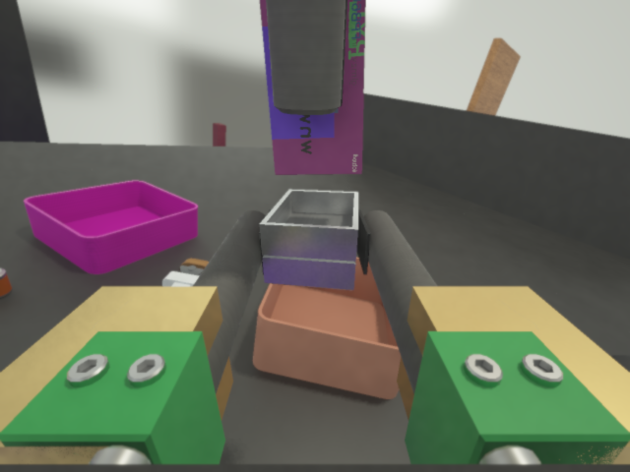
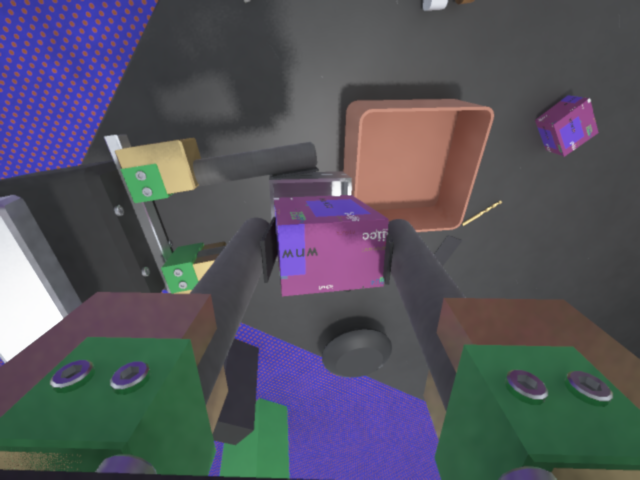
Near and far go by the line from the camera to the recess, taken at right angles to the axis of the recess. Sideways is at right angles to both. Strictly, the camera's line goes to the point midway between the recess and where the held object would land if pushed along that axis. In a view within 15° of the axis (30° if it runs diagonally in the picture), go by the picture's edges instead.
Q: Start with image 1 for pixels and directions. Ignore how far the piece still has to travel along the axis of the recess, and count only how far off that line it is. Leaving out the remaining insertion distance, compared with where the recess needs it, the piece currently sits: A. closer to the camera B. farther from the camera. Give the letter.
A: A
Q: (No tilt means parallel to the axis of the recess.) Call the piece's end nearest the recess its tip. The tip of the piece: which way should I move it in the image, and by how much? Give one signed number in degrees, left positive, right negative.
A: 2°
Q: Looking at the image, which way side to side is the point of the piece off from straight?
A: Right
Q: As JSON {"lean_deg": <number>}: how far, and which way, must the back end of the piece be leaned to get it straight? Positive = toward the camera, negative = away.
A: {"lean_deg": 2}
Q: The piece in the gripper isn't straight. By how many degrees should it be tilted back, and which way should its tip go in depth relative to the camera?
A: 2°, tip away from the camera
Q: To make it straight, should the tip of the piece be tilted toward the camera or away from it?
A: The tip should be tilted 2° away from the camera.
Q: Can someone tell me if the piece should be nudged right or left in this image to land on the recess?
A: It should be nudged left.
